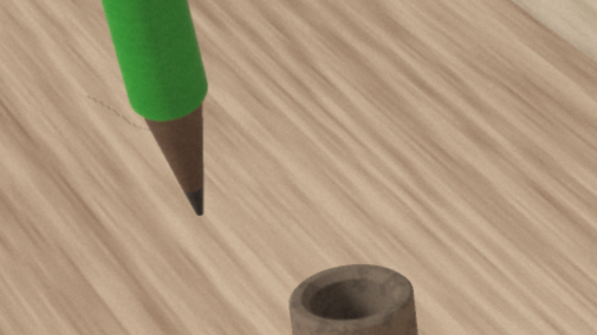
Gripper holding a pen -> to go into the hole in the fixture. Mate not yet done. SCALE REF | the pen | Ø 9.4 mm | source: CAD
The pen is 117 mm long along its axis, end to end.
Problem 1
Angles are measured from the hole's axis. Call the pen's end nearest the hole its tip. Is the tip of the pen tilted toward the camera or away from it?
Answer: away
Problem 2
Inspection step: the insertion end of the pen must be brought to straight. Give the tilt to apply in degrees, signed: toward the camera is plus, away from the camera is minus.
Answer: 19°
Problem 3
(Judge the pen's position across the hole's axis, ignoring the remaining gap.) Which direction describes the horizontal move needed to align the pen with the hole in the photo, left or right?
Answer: Right
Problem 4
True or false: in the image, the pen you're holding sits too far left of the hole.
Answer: True
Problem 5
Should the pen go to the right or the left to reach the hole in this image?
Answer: The right
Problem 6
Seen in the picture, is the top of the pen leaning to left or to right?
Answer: left
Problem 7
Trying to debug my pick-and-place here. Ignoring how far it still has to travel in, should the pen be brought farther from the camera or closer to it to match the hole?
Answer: Closer
